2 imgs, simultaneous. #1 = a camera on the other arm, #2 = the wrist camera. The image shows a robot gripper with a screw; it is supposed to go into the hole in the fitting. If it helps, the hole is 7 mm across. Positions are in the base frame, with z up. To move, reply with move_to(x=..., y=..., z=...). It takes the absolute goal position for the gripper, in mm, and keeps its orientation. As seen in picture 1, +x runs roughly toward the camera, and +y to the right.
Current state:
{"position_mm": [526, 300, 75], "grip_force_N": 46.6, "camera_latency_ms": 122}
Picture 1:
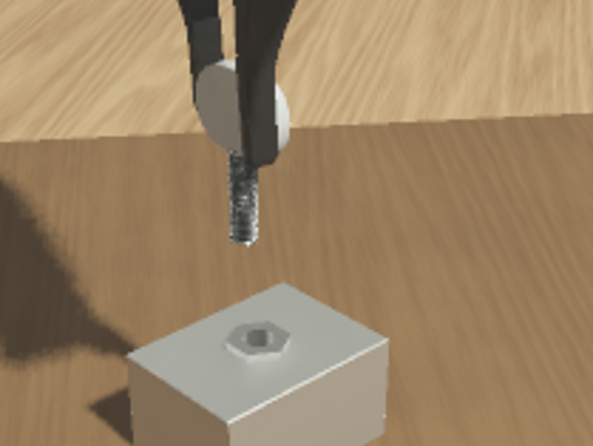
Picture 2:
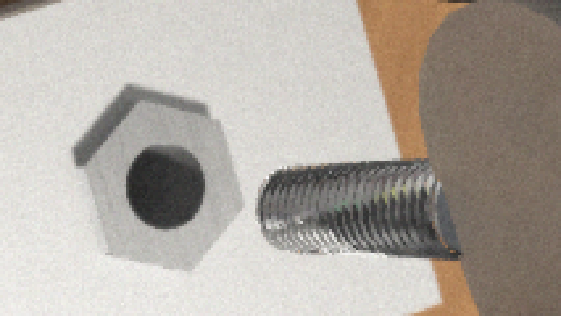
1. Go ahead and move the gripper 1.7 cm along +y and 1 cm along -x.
move_to(x=516, y=317, z=75)
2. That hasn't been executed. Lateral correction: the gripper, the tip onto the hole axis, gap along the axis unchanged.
move_to(x=523, y=303, z=75)
